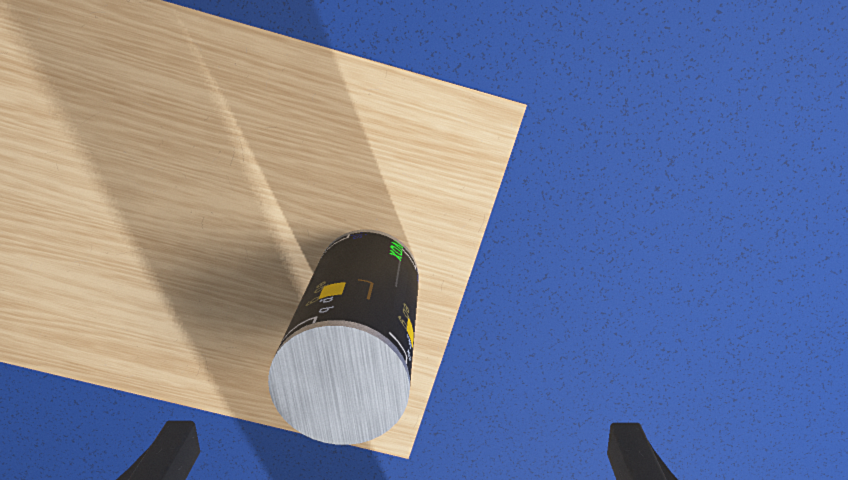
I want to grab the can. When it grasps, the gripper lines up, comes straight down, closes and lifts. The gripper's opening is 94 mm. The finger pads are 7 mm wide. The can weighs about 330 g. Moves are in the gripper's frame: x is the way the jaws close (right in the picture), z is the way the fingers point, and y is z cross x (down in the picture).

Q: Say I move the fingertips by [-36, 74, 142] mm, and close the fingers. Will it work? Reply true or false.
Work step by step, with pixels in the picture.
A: Open fingertips: [257, 365] and [447, 365]
Their height above the table: 104 mm
Way in: clear.
The fingers overlap it by 18 mm from their tips.
Width at the pads: 66 mm
Once gripped, the pads press on it head-on.
Weight: about 330 g
Center of mass: [356, 322], 1 mm horizontally from the middle of where it's gripped
The pads can hold that.
Answer: true

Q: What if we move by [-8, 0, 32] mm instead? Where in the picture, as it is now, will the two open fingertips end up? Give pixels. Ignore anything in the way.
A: [213, 359] and [548, 359]

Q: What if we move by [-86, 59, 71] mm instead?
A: [70, 436] and [314, 437]

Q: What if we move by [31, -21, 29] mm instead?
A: [345, 299] and [709, 298]
